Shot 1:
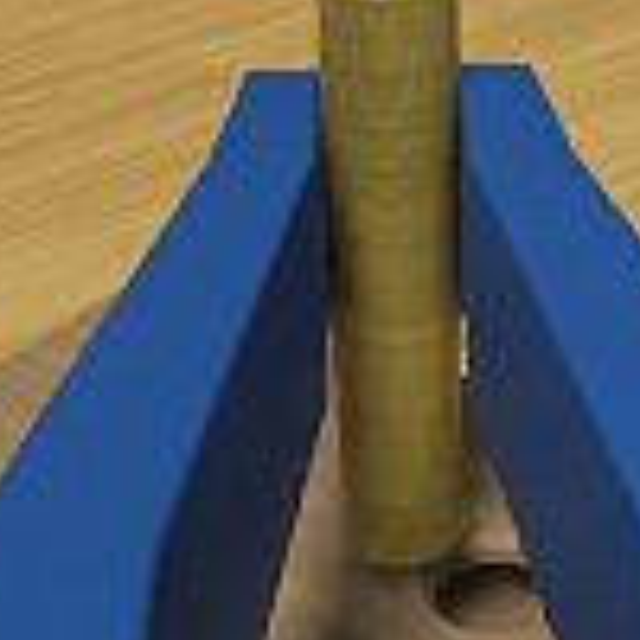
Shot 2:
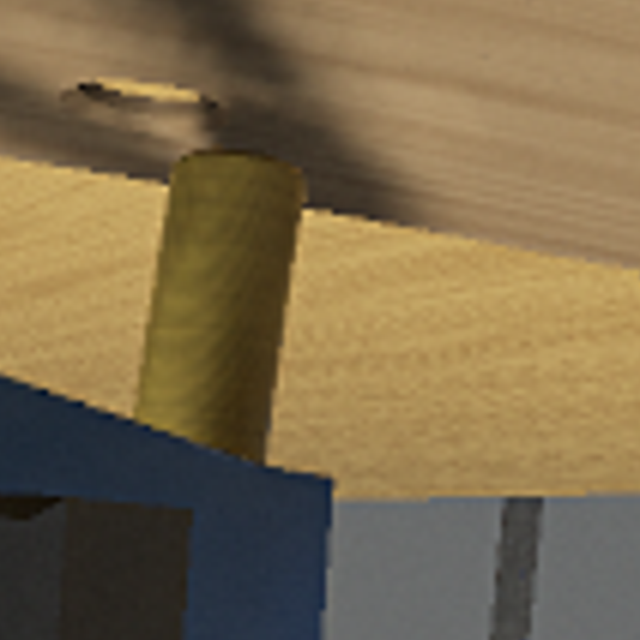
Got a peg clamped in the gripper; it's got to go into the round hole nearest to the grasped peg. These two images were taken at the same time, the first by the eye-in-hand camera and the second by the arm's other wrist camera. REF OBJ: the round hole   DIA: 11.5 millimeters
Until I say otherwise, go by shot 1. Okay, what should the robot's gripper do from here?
Shift the peg 8.3 mm right and 2.0 mm closer to the camera. Then guide it straight in.
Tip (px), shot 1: [402, 531]
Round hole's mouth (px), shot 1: [496, 581]
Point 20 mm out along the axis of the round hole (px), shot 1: [496, 403]
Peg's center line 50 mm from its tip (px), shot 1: [387, 31]
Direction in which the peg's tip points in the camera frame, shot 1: [-0.01, 0.85, 0.53]
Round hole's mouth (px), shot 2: [146, 108]
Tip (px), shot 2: [240, 166]
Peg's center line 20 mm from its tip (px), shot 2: [203, 412]
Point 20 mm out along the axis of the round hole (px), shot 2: [110, 350]
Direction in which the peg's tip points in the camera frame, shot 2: [0.10, -0.99, 0.08]
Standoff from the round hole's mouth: 4.4 mm
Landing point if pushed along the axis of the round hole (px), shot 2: [248, 114]
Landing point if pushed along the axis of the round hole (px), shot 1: [404, 568]

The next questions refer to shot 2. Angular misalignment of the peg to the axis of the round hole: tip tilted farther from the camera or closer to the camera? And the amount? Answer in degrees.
Farther, 1.5°
